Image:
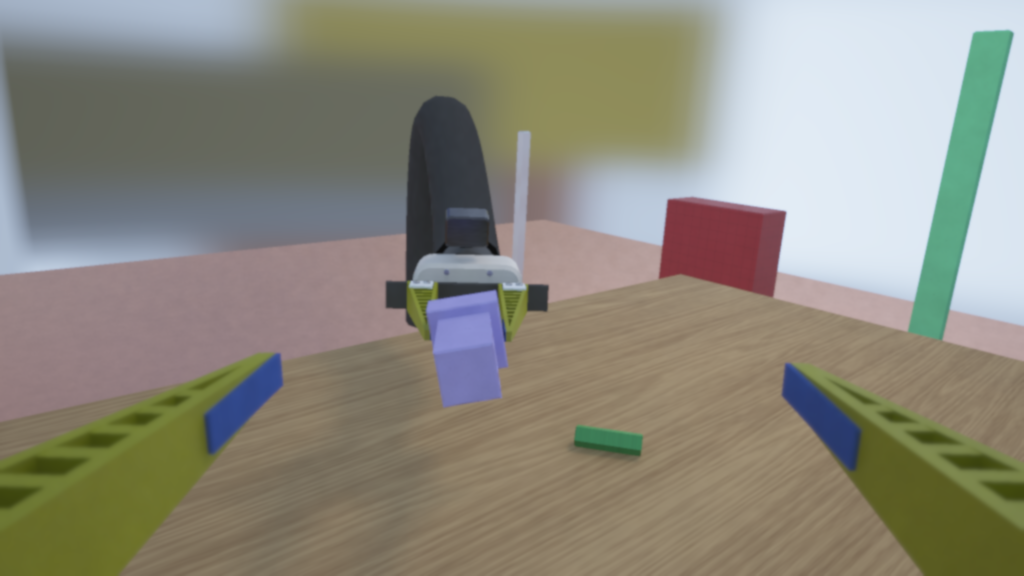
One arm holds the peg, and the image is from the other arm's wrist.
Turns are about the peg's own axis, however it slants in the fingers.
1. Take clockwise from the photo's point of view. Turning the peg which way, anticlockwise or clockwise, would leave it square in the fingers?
Clockwise
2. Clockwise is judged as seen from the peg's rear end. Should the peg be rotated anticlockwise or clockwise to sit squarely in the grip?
Anticlockwise
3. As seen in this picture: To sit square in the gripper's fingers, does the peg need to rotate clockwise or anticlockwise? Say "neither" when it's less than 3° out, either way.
Clockwise
